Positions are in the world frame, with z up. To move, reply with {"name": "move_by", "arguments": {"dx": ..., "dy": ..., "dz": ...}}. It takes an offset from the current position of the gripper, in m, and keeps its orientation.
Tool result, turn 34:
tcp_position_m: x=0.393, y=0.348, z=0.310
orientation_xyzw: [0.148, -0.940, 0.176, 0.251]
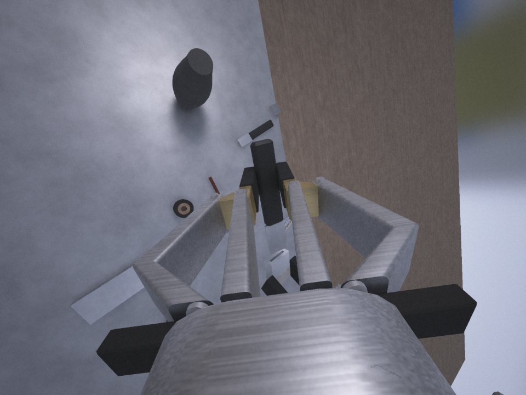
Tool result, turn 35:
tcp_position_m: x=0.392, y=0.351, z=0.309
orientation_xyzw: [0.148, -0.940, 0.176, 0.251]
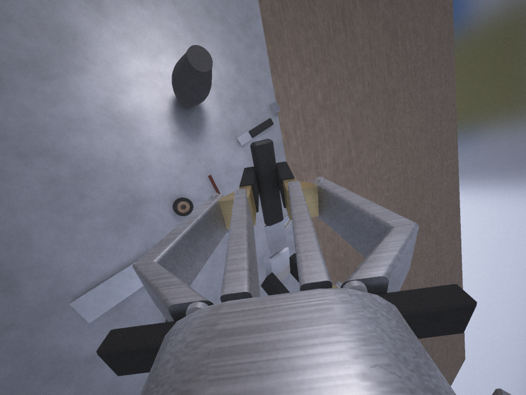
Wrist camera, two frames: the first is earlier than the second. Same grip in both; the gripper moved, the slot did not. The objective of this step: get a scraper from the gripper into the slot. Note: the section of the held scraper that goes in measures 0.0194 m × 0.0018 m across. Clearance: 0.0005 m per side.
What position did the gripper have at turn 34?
x=0.393, y=0.348, z=0.310
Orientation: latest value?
[0.148, -0.940, 0.176, 0.251]
